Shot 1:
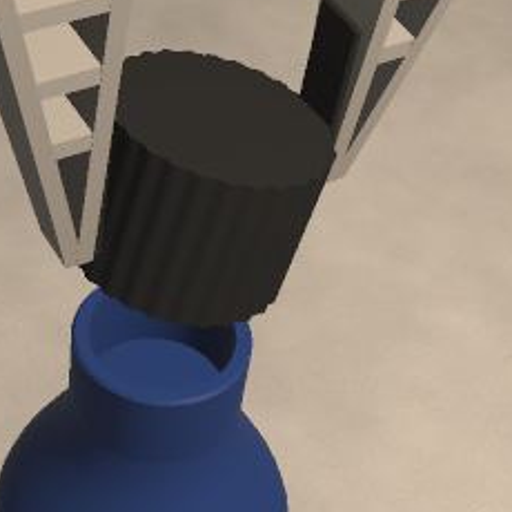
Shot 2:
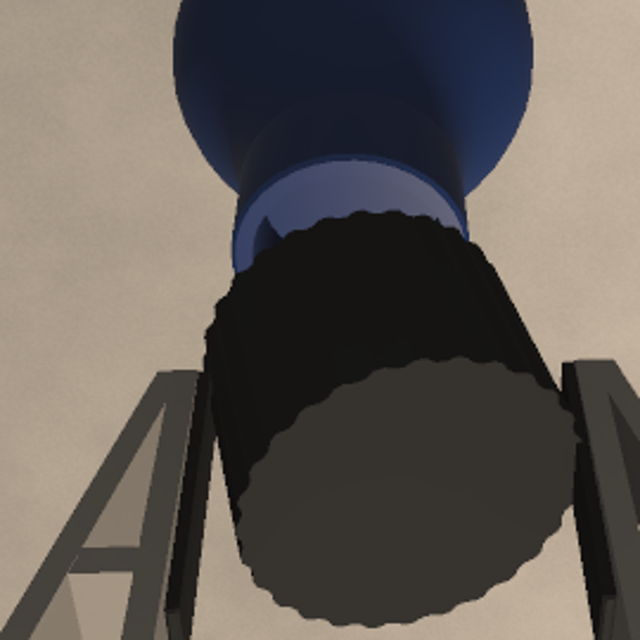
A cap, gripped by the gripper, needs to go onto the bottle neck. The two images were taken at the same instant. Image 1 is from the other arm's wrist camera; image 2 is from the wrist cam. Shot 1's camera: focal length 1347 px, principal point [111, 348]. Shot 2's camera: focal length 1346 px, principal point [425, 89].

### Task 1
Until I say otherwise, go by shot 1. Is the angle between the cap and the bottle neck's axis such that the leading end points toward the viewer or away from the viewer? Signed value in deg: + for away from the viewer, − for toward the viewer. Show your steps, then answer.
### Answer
If it were straight, the cap would be seen about 46° from end-on
It's seen about 55° from end-on
Its rear end leans 55 - 46 = 9° away from the viewer, so its leading end points toward the viewer
So: -9
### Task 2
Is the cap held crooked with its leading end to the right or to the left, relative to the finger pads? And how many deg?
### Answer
left, 13°
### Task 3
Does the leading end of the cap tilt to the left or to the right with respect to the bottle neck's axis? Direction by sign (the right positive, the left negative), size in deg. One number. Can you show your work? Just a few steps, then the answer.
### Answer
Leading end at [172, 252]
20 mm back along its center line: [208, 151]
If it were straight, that would be at [184, 158]
The difference has a component of 23.1 px to the right
At about 6.45 px/mm, that's 23.1 / 6.45 = 3.6 mm
Its rear end leans asin(3.6 / 20) = 10° that way, so its leading end points to the left
So: -10
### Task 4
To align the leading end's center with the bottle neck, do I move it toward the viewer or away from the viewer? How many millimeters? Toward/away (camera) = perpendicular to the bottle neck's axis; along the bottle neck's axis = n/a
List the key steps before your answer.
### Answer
Shot 1: leading end at [172, 252], bottle neck at [162, 333]
Shot 2: leading end at [357, 339], bottle neck at [350, 257]
Let g be the gap along the axis, d the offset away from shot 1's camera, and s the offset to the right in shot 1
s ≈ 0.2 mm
In shot 1 it looks 13.4 mm out along the axis: 0.68 g + 0.73 d = 13.4
In shot 2 it looks 9.8 mm out along the axis: 0.6 g - 0.68 d + 0.42 s = 9.8
Solving: g = 18.0 mm, d = 1.6 mm
So: toward, 1.6 mm
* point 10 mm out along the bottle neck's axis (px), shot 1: [167, 292]
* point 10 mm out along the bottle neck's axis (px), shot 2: [350, 305]
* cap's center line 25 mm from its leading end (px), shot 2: [410, 488]
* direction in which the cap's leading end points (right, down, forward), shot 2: [-0.26, -0.47, 0.84]
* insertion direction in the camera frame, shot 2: [-0.04, -0.50, 0.87]
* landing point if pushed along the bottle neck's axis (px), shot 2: [358, 249]
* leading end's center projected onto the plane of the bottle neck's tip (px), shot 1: [164, 326]
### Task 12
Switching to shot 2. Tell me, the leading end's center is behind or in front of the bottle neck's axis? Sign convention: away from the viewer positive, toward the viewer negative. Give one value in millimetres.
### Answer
-1.2
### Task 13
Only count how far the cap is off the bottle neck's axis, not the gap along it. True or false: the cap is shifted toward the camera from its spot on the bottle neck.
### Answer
True
